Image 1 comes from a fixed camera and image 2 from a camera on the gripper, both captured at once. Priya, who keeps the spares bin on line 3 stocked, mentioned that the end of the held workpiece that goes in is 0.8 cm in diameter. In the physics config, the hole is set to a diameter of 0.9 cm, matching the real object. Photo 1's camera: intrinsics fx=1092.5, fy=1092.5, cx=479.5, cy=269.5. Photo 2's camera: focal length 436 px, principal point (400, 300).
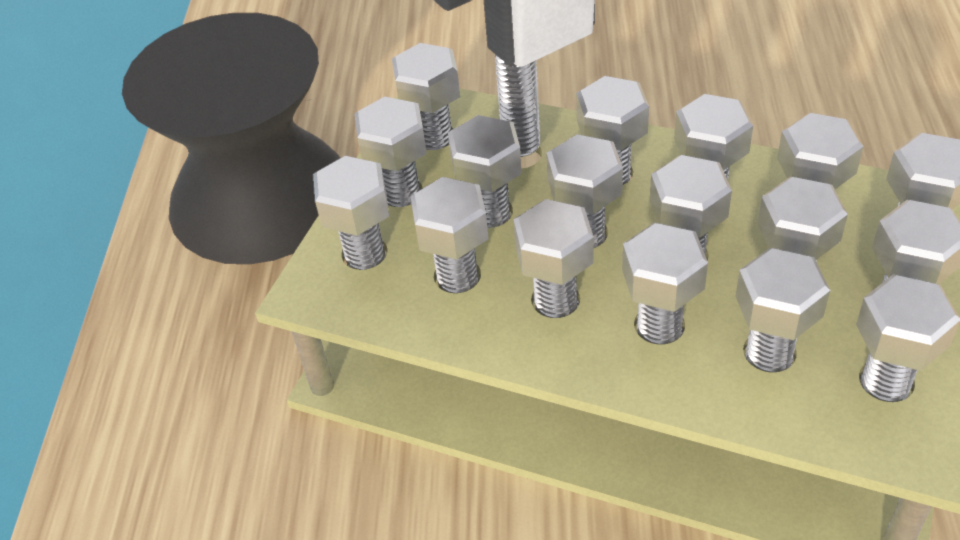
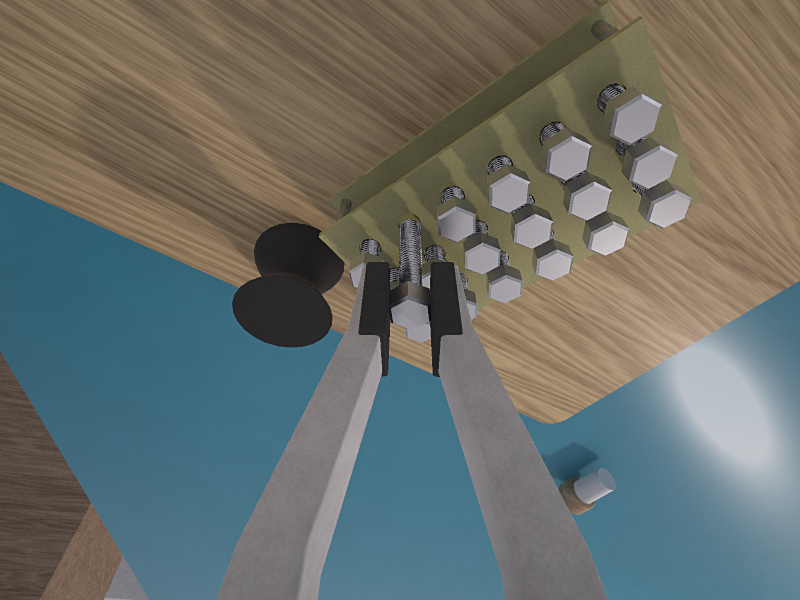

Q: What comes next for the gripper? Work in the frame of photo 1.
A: It's lined up and straight, so push it straight in.
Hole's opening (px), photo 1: (520, 153)
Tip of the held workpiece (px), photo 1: (521, 145)
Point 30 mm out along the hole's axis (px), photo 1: (512, 35)
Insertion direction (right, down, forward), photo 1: [0.07, 0.66, 0.75]
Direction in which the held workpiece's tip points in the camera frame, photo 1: [0.08, 0.66, 0.74]
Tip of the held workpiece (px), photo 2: (410, 227)
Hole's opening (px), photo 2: (409, 223)
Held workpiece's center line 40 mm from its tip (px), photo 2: (410, 297)
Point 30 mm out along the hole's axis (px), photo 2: (409, 272)
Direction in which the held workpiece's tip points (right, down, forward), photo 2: [0.02, -0.67, 0.74]
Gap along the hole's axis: 3 mm
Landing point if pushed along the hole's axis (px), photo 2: (410, 223)
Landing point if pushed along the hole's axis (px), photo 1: (521, 154)
